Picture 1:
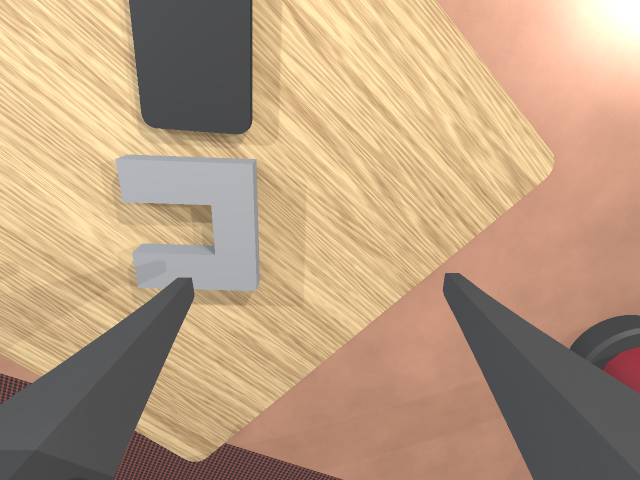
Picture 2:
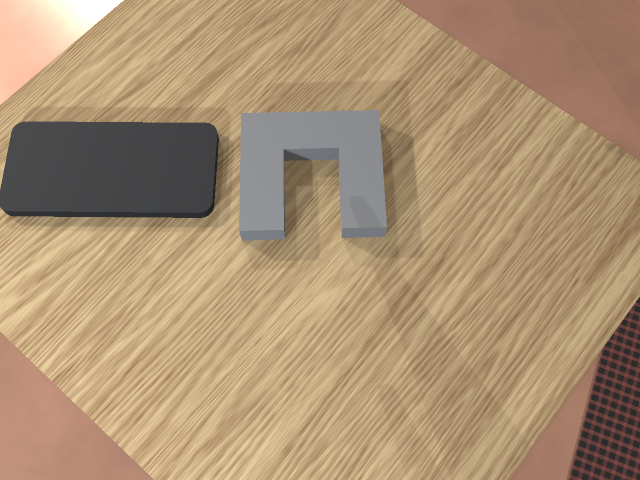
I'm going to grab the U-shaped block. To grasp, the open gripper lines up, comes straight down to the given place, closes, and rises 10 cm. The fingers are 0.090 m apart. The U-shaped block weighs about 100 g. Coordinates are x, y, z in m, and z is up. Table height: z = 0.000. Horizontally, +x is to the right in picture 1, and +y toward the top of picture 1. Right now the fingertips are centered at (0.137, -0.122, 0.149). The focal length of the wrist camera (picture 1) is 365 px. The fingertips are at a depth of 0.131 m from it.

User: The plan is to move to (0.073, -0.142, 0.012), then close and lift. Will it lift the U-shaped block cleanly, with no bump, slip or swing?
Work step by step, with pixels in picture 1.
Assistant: Open fingertips: (165, 214) and (290, 212)
Their height above the table: 0.012 m
Way in: clear.
The fingers overlap it by 0.005 m from their tips.
Width at the pads: 0.029 m
Once gripped, the pads press on it head-on.
Weight: about 100 g
Center of mass: (202, 226), 0.028 m horizontally from the middle of where it's gripped
The pads can hold that.
Answer: Yes.

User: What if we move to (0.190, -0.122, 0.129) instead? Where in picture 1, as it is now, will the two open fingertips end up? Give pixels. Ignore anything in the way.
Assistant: (338, 261) and (557, 257)

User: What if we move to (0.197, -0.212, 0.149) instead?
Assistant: (350, 457) and (546, 453)

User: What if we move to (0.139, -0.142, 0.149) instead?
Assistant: (205, 332) and (441, 328)

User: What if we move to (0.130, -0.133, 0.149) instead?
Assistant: (178, 310) and (421, 306)

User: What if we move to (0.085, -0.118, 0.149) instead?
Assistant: (43, 277) and (298, 273)

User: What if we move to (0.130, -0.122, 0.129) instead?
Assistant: (190, 261) and (410, 257)

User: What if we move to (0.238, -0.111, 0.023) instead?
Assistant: (400, 174) and (534, 172)

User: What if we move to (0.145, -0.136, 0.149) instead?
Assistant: (219, 318) and (459, 314)
